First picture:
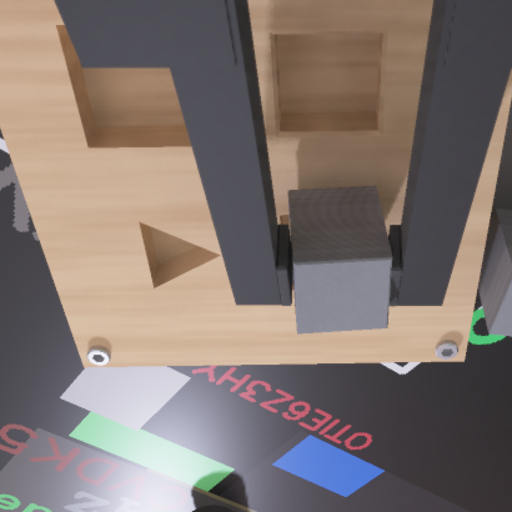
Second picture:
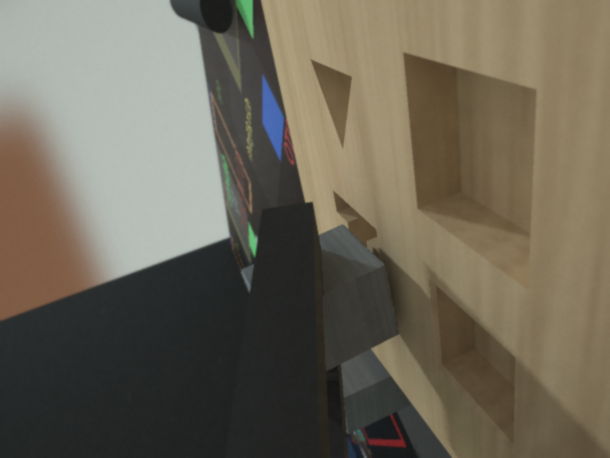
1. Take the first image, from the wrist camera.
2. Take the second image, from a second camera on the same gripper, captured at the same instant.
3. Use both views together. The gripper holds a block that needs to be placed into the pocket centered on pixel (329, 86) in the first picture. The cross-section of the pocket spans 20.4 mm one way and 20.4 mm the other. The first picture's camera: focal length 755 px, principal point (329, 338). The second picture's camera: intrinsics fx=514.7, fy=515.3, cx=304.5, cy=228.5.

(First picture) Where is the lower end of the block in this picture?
(332, 223)

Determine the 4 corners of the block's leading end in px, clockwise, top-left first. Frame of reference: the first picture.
(287, 189), (376, 184), (373, 254), (291, 259)

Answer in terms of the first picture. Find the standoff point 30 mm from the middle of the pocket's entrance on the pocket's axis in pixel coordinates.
(332, 171)

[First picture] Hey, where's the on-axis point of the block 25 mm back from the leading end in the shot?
(342, 297)

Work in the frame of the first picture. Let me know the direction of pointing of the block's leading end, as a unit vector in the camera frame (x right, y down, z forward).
[-0.08, -0.70, 0.71]

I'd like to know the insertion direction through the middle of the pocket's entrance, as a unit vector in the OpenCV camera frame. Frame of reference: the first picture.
[-0.02, -0.71, 0.70]

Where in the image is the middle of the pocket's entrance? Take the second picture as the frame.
(469, 362)

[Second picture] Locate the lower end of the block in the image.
(371, 277)

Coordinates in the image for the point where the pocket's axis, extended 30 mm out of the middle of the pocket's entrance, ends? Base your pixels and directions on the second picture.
(308, 438)

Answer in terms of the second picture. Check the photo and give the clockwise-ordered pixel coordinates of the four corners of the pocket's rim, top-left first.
(431, 284), (511, 358), (509, 446), (438, 365)

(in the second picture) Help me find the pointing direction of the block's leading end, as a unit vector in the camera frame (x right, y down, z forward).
[0.90, -0.40, 0.19]

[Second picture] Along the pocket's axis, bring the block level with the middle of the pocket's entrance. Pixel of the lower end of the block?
(381, 273)

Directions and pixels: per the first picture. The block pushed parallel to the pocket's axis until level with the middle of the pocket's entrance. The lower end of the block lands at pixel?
(331, 216)

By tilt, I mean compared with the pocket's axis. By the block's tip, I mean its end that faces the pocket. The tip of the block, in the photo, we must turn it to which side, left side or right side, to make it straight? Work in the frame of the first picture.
right

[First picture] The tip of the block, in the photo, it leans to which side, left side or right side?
left

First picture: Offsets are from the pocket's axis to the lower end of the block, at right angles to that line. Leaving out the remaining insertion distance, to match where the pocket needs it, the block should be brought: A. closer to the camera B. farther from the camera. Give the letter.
A

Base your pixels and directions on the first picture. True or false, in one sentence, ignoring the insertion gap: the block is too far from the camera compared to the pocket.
True, it is too far from the camera.
